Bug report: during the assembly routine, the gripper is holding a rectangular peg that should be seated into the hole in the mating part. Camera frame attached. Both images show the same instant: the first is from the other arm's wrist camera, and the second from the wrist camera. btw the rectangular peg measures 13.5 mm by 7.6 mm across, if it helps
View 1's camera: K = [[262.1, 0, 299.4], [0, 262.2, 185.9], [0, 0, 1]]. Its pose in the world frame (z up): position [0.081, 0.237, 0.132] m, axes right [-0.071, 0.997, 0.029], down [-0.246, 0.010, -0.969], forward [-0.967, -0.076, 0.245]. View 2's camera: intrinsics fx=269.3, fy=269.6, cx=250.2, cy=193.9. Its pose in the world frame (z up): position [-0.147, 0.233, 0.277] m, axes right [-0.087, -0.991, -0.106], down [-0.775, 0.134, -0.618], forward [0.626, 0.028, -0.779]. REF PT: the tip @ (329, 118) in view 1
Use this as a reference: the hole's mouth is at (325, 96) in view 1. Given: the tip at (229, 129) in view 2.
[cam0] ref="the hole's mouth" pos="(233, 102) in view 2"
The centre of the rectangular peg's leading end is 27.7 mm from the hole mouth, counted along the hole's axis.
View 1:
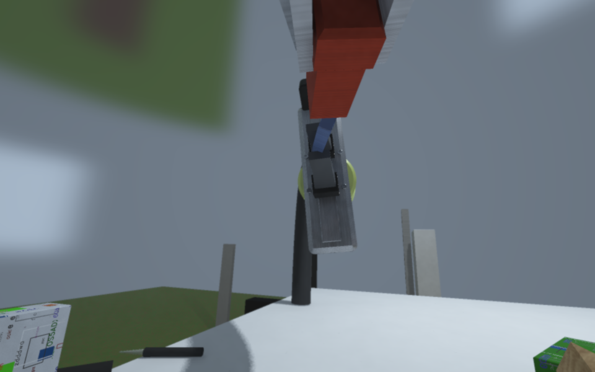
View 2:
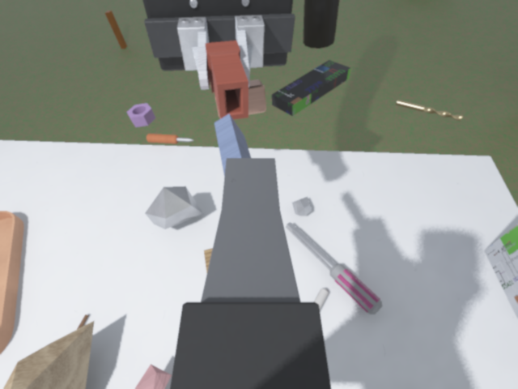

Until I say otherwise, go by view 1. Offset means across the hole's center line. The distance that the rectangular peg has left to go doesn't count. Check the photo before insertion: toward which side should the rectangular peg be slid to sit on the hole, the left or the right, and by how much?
The left, 4 mm
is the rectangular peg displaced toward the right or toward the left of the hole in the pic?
toward the right
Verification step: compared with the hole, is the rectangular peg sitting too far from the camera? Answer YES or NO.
YES
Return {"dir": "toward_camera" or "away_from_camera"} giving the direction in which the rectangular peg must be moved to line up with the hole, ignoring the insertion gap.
{"dir": "toward_camera"}
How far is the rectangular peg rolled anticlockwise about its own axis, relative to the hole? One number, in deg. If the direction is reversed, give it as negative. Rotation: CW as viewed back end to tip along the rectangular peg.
26.6
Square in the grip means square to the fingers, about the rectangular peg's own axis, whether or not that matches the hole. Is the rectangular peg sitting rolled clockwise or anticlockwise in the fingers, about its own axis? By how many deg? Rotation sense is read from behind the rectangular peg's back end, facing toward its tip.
26.6° anticlockwise
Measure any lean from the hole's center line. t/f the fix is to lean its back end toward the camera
true
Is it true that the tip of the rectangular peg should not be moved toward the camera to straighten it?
Yes
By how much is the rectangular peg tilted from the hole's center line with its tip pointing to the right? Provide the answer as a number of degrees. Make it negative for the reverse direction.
1.5
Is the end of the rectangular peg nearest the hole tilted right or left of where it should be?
right
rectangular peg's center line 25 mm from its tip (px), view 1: (323, 134)
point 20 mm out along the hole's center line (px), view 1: (320, 119)
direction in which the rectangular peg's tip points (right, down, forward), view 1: [0.04, -0.17, -0.98]
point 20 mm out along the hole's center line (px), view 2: (240, 126)
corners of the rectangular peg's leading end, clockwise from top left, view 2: (214, 122), (229, 113), (244, 135), (230, 143)
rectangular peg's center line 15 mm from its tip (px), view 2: (234, 149)
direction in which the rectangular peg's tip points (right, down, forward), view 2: [-0.19, -0.71, 0.68]
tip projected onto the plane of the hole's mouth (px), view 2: (221, 94)
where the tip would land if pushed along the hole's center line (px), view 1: (338, 85)
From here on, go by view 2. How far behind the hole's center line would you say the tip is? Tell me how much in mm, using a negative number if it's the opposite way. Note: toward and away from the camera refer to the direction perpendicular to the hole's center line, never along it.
-6
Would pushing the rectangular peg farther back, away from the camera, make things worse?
No
